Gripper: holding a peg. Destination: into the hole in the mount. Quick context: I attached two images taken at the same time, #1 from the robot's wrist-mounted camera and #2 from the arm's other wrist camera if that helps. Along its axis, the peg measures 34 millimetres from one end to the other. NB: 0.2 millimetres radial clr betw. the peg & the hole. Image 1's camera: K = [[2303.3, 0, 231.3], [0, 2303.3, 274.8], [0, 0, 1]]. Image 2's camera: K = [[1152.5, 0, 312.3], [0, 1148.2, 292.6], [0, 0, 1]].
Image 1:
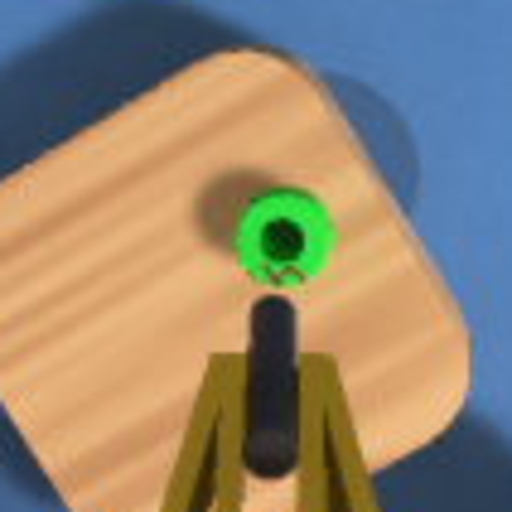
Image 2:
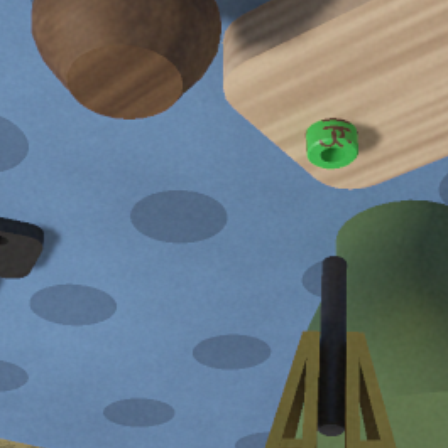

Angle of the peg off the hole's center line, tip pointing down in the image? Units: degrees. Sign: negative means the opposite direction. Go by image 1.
-7
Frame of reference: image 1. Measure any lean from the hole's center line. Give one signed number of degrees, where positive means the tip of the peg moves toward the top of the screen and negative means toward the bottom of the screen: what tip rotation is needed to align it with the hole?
-7
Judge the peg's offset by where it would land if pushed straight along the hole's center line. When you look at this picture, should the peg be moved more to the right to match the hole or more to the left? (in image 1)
left
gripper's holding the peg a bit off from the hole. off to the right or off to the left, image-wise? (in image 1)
to the right
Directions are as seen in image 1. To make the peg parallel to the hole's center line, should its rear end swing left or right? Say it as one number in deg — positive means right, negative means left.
-4
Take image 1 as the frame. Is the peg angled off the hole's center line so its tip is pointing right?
No
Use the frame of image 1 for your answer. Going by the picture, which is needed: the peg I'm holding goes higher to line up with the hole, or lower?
higher
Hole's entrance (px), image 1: [281, 241]
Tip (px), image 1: [273, 316]
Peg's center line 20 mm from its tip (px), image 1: [271, 393]
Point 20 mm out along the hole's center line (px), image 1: [265, 278]
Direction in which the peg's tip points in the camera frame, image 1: [0.02, -0.30, 0.95]
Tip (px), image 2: [334, 262]
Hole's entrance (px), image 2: [332, 155]
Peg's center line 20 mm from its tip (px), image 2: [332, 358]
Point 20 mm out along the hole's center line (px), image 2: [339, 245]
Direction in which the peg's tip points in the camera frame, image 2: [0.03, -0.81, 0.59]
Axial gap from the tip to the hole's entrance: 25 mm
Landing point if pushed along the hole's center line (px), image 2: [326, 147]
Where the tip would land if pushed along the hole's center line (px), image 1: [293, 265]
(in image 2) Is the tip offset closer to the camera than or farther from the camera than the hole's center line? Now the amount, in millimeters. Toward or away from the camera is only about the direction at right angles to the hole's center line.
2 mm closer
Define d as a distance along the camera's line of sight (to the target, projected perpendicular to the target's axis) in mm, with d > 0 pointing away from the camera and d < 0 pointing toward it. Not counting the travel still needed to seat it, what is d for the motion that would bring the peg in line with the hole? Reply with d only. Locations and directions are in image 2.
2
